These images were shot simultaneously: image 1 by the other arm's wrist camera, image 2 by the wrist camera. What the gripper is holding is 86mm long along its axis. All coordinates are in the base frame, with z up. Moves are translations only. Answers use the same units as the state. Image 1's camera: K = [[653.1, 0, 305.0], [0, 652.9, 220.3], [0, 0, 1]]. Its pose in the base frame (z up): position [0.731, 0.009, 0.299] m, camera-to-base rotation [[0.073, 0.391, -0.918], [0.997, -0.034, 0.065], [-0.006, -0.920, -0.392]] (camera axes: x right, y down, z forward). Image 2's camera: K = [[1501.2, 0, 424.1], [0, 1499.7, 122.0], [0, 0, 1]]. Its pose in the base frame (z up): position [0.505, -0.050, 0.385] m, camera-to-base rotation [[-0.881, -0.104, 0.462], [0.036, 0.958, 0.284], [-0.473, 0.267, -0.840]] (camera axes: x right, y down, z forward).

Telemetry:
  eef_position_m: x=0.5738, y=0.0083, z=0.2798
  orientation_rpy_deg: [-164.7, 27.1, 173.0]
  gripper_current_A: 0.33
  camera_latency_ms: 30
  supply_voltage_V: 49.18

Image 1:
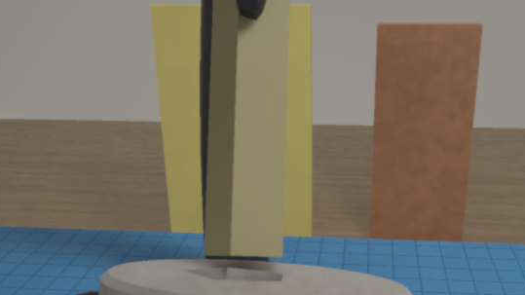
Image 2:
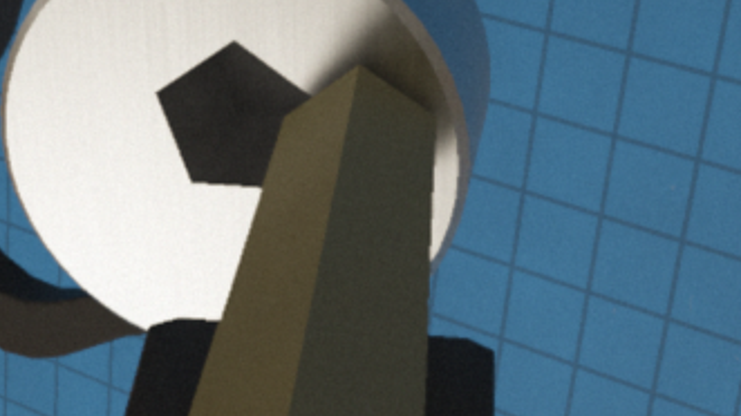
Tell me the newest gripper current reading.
0.33 A
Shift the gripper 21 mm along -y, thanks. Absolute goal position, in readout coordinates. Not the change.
x=0.5738, y=-0.0127, z=0.2798
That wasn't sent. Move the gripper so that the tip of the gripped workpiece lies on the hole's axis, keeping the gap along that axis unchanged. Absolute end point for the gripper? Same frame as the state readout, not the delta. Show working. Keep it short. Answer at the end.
Now at x=0.5738, y=0.0083, z=0.2798
Move by x=0.0150, y=-0.0014, z=0.0058
x: 0.5738 + 0.0150 = 0.5888
y: 0.0083 - 0.0014 = 0.0069
z: 0.2798 + 0.0058 = 0.2856
Answer: x=0.5888, y=0.0069, z=0.2856
